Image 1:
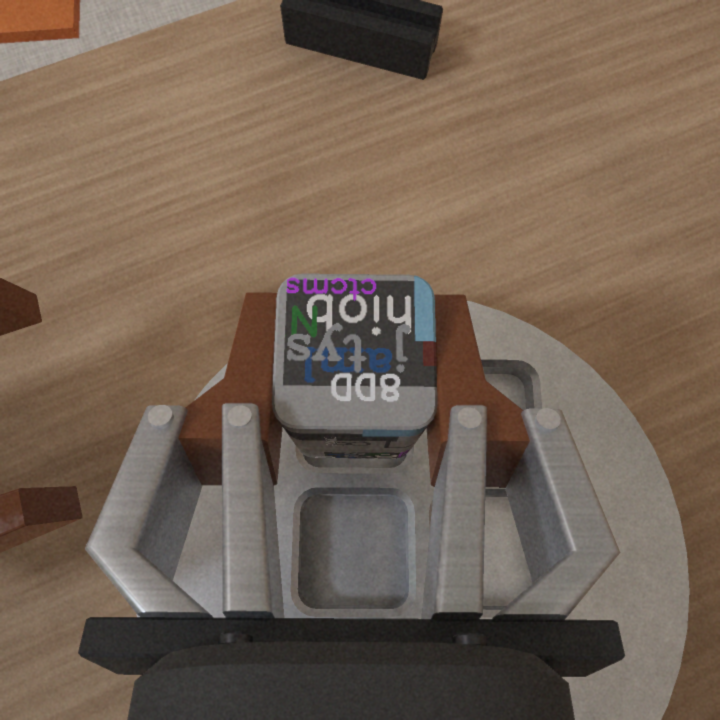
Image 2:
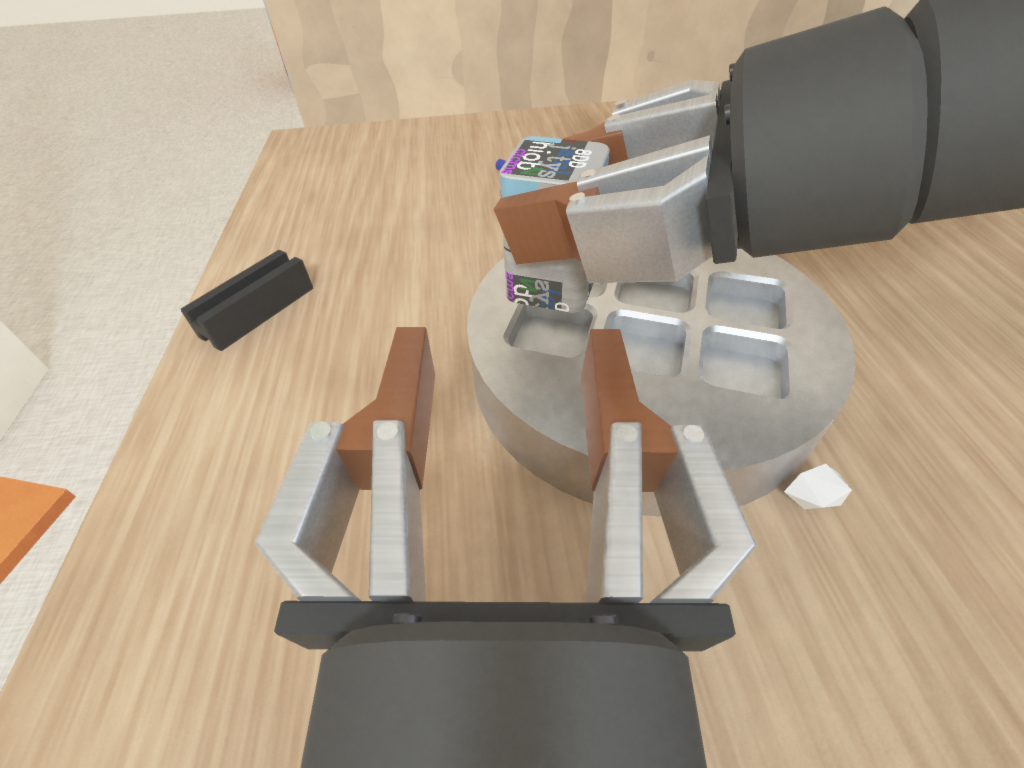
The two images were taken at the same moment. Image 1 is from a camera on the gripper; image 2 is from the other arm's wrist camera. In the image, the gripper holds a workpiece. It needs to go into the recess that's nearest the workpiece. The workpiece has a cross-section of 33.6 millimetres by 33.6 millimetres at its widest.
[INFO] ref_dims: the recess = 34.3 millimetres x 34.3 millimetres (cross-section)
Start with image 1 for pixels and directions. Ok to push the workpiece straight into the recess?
Yes. It's lined up and straight, so slide it straight in.
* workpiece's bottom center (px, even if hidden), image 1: (354, 400)
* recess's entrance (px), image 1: (355, 414)
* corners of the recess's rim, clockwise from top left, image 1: (304, 363), (406, 364), (407, 467), (301, 466)
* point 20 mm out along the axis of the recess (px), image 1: (355, 402)
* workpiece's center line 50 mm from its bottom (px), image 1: (355, 353)
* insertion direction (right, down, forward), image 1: [-0.01, 0.27, 0.96]
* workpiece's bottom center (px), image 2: (552, 284)
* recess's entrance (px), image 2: (551, 324)
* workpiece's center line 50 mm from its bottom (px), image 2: (555, 170)
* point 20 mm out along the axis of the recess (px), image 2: (552, 289)
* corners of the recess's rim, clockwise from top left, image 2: (526, 295), (595, 307), (579, 356), (504, 342)
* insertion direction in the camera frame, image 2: [0.04, 0.67, 0.74]
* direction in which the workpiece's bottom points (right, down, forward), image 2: [0.04, 0.67, 0.74]
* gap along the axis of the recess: 0.0228 m
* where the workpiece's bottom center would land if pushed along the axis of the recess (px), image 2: (551, 324)
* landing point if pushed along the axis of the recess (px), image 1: (354, 414)
